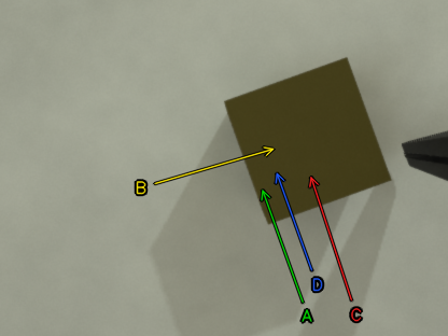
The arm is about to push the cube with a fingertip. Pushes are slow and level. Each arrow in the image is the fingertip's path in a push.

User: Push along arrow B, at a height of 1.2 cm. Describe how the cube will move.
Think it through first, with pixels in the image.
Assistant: The push goes from [154, 183] to [273, 149].
In the image, it goes mostly right.
The center of mass is at [299, 142]. Projected to the push's height, it's at [295, 143].
The push's line passes through the center of mass.
Pushing right, through the center of mass, slides it with almost no turn.
Answer: It slides along with almost no turn.
